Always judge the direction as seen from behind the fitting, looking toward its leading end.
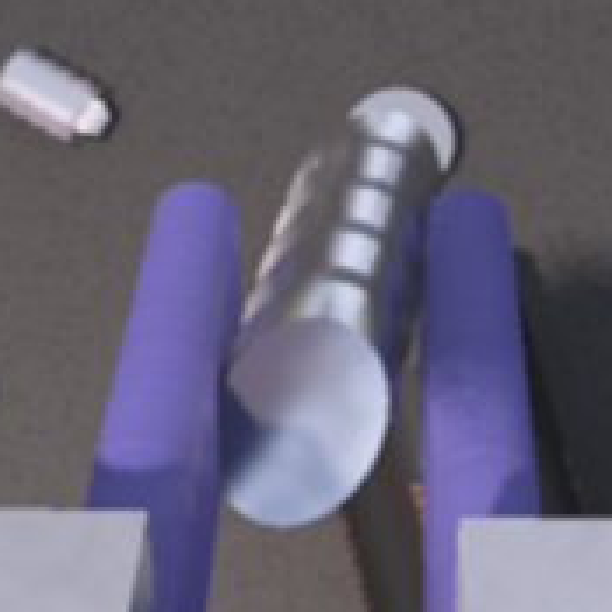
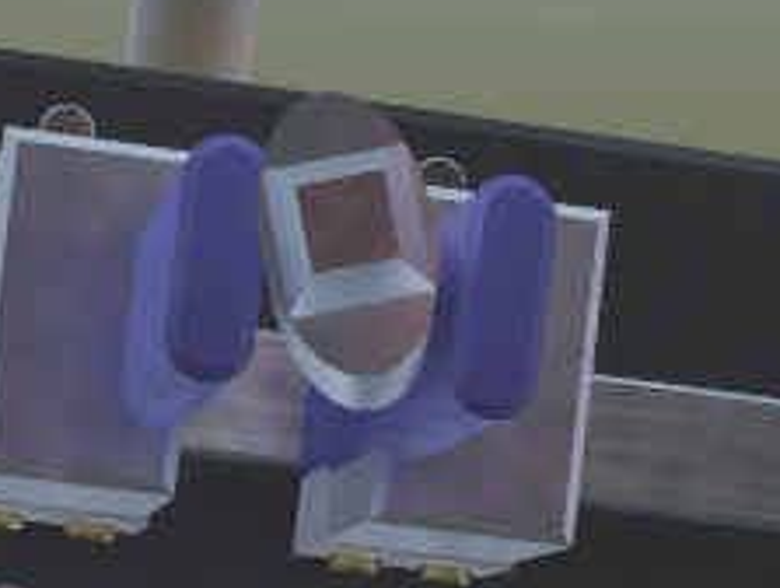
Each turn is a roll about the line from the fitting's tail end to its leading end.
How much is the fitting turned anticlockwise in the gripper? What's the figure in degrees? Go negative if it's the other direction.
-18
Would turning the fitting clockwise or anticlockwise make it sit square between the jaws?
anticlockwise
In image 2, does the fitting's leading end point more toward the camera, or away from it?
toward
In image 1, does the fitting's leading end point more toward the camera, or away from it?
away
